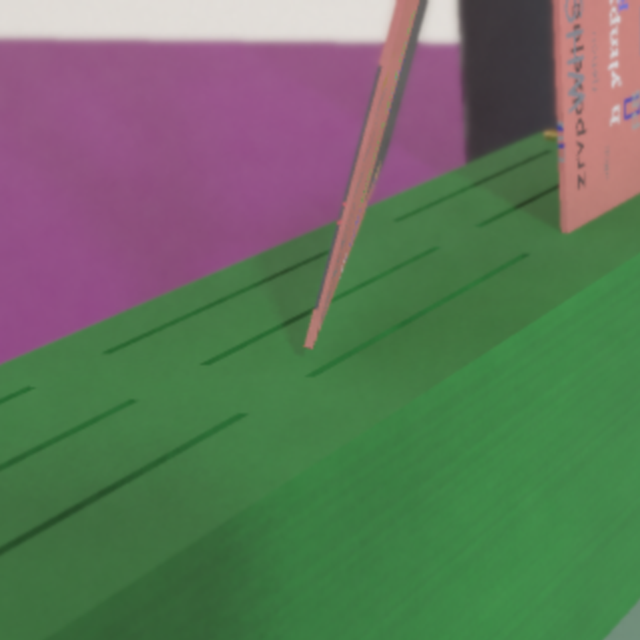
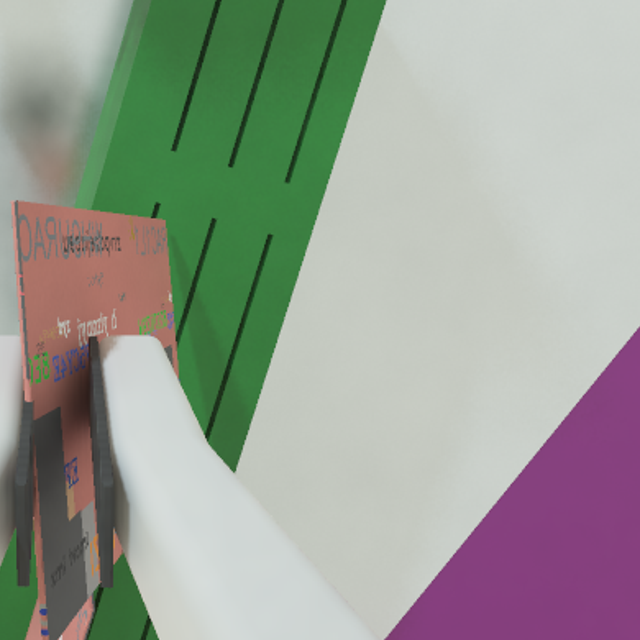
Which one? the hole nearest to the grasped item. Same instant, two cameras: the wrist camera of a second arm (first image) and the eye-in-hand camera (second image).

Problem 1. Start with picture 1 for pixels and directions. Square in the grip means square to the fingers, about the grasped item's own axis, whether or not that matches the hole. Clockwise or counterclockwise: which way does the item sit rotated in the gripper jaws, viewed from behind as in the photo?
Counterclockwise

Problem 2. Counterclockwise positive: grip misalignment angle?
+4°

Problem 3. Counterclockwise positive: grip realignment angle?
-4°

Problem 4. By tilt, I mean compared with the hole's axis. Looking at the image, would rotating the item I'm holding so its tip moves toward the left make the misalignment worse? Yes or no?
Yes

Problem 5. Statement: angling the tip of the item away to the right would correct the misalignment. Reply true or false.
true

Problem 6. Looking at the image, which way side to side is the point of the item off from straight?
Left

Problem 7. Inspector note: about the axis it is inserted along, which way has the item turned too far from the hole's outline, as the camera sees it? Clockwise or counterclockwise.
counterclockwise

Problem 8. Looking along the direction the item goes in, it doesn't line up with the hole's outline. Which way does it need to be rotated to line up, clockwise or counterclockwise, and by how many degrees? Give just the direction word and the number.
clockwise 22

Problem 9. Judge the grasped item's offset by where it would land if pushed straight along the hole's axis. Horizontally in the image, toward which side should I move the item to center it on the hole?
The left.

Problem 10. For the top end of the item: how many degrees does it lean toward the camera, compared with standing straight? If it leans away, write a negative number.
+15°

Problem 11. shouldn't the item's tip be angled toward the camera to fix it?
yes
